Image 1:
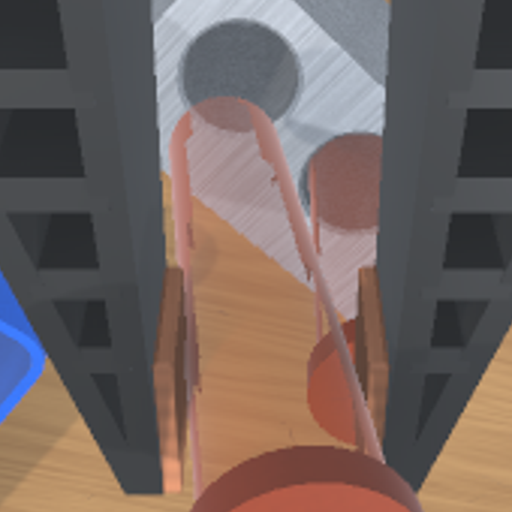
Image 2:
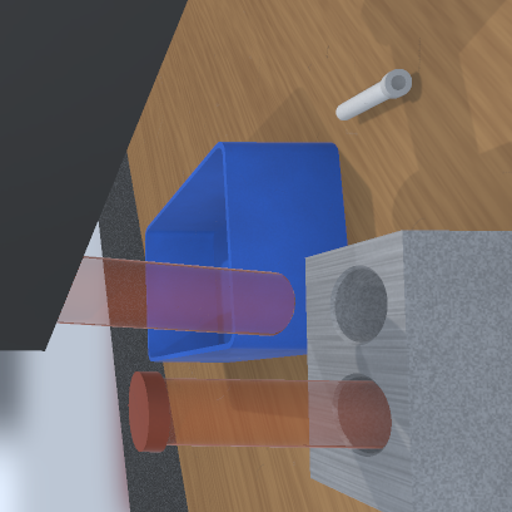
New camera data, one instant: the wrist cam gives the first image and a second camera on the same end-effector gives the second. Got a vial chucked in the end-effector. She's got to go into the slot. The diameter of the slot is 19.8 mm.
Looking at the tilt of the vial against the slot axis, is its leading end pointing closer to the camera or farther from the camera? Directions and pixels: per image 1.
farther
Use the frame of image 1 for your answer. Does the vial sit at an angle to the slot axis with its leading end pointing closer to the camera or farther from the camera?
farther
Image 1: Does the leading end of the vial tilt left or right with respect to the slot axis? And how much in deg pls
left, 5.0°
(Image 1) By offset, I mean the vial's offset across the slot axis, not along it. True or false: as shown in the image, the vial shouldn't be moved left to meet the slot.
True
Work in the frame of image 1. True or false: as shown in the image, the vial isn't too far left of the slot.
False
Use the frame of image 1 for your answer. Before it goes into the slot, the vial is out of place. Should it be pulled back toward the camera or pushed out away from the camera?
Pulled back
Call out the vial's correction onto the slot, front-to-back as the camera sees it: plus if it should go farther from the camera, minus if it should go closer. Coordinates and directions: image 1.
-1.9 mm
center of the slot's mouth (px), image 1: (240, 81)
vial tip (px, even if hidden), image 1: (224, 150)
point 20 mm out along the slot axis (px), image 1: (237, 137)
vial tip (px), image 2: (273, 304)
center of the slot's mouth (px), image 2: (356, 305)
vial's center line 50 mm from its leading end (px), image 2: (101, 291)
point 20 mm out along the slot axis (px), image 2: (281, 304)
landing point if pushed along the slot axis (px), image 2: (349, 305)
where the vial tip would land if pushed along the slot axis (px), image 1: (228, 91)
